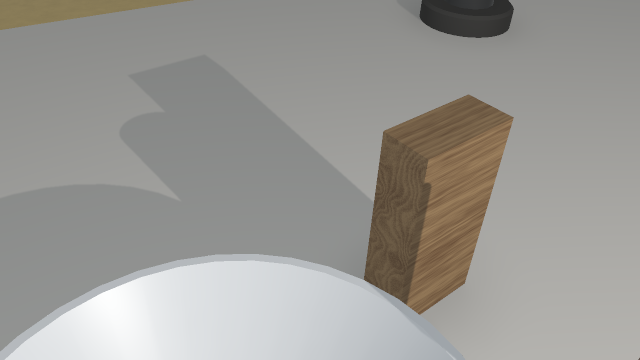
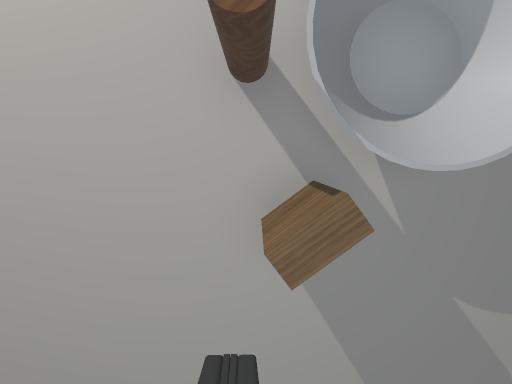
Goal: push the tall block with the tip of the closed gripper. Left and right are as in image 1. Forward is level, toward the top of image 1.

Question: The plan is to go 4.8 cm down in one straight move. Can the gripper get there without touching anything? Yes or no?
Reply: Yes
